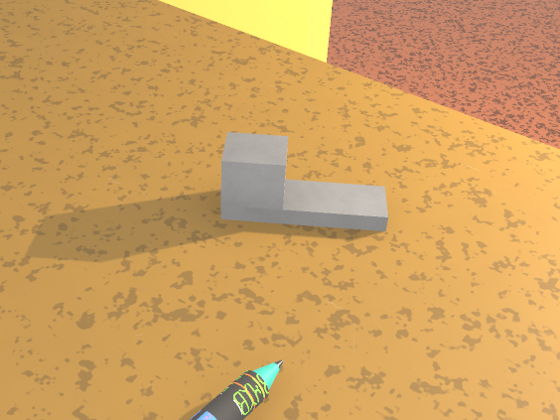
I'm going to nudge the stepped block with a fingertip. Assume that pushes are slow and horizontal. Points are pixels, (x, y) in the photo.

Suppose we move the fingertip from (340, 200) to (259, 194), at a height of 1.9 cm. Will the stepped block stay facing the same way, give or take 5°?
No
